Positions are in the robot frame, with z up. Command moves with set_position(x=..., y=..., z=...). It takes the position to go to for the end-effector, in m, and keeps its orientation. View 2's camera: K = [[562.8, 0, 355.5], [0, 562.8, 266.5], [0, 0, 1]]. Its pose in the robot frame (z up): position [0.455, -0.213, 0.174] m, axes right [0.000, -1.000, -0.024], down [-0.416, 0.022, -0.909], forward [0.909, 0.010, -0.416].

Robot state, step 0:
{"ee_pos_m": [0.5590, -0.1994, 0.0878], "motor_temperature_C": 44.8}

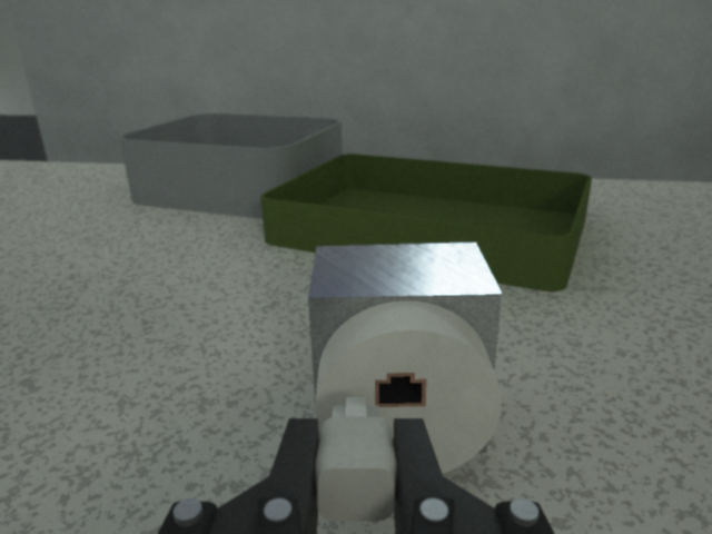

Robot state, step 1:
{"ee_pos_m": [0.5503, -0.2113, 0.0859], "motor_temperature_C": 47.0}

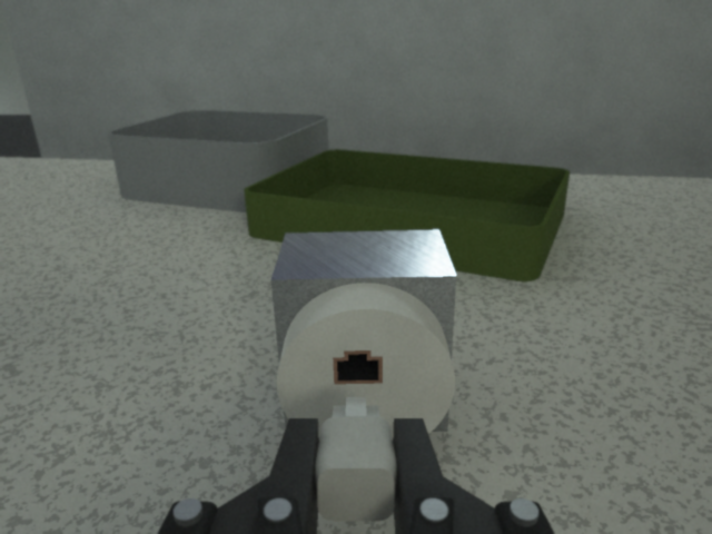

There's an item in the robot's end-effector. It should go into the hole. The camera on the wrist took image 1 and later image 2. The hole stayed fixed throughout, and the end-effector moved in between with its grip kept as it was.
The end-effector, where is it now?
[0.5503, -0.2113, 0.0859]
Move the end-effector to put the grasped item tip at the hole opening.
set_position(x=0.5719, y=-0.2119, z=0.0855)
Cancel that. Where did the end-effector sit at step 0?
[0.5590, -0.1994, 0.0878]
